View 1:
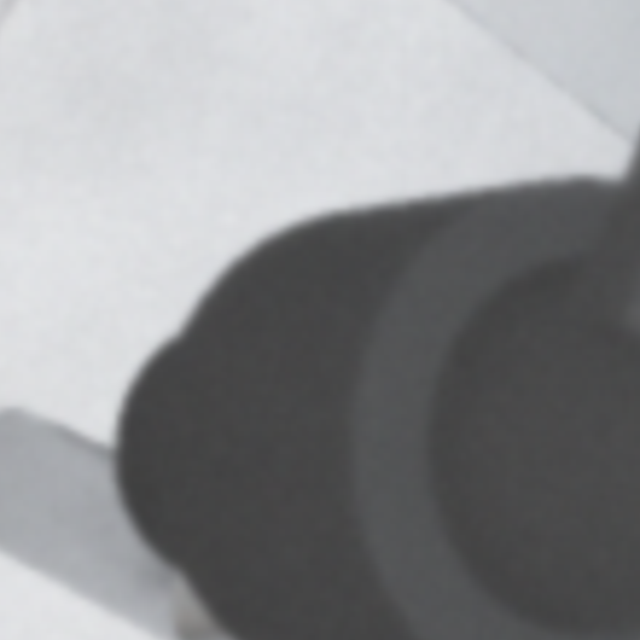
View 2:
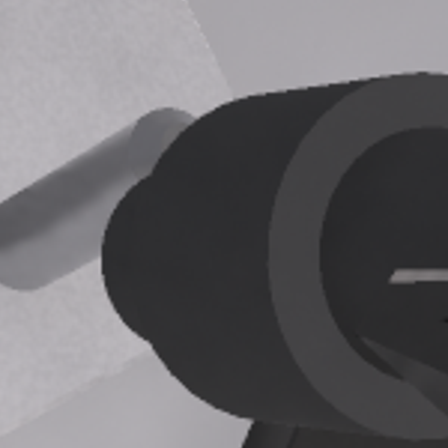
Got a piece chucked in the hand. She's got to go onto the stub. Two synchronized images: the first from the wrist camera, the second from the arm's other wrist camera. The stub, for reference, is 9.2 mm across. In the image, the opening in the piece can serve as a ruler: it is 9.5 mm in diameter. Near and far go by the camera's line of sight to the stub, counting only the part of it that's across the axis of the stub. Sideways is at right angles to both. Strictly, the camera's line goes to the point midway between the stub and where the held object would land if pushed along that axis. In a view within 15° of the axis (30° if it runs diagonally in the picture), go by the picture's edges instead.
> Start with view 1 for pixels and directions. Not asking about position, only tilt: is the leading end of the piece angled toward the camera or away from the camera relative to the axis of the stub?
Away
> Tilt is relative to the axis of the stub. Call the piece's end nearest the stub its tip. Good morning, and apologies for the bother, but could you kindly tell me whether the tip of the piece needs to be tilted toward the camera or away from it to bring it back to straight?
Toward
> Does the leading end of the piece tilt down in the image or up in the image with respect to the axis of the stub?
Down
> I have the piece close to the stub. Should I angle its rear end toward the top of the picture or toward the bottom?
Bottom
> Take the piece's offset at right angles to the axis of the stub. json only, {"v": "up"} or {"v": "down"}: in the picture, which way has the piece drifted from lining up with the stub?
{"v": "up"}
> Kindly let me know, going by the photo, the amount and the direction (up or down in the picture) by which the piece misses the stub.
Up, 7.3 mm
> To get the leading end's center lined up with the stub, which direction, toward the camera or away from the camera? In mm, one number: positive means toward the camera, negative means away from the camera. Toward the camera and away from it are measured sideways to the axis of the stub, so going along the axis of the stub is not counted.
-7.7
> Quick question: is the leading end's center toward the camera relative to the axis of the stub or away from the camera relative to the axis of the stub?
Toward
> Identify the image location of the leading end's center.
(239, 451)
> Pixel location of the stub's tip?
(258, 603)
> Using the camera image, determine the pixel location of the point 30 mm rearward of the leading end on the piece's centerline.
(514, 446)
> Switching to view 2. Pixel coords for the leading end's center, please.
(186, 258)
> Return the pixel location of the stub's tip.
(187, 151)
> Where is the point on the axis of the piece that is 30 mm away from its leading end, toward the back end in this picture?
(376, 255)
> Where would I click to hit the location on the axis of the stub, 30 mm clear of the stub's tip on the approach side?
(388, 37)
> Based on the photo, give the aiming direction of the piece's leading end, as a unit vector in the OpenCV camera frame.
[-0.60, 0.05, 0.80]
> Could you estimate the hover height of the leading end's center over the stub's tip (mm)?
2.6 mm
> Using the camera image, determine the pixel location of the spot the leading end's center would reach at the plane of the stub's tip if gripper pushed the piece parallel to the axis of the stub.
(170, 266)
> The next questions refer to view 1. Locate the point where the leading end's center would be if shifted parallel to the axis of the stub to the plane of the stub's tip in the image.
(215, 441)
